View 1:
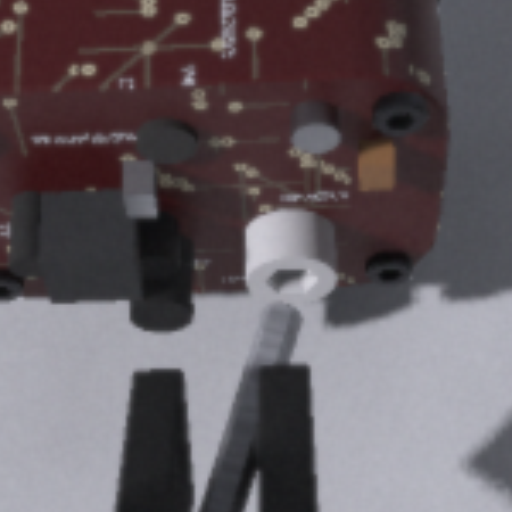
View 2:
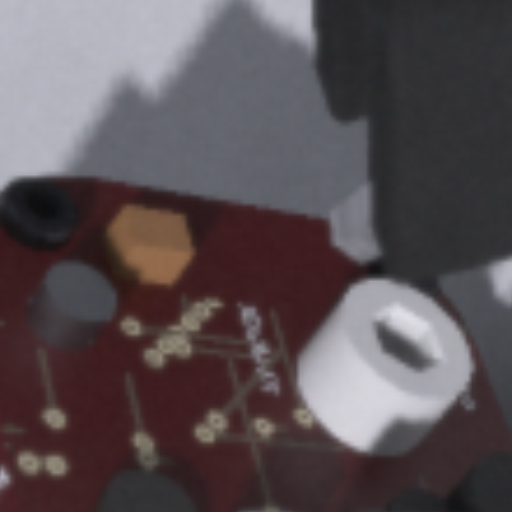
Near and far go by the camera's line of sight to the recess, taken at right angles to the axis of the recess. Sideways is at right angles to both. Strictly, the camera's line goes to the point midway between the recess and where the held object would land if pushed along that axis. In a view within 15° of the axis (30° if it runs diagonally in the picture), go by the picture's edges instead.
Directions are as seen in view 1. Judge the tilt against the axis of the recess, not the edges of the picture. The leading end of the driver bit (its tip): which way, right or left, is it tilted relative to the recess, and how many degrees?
Right, 17°

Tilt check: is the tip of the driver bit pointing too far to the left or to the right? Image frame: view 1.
right

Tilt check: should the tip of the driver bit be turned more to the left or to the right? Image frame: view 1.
left

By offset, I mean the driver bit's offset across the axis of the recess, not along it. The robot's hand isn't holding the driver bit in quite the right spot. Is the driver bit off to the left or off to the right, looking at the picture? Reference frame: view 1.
It's off to the left.

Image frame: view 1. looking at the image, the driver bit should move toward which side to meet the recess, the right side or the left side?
the right side

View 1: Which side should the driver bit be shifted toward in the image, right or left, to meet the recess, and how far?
Right, 1.0 mm

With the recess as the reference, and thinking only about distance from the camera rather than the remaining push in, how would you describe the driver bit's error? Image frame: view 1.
Closer to the camera than the target

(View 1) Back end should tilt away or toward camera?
away
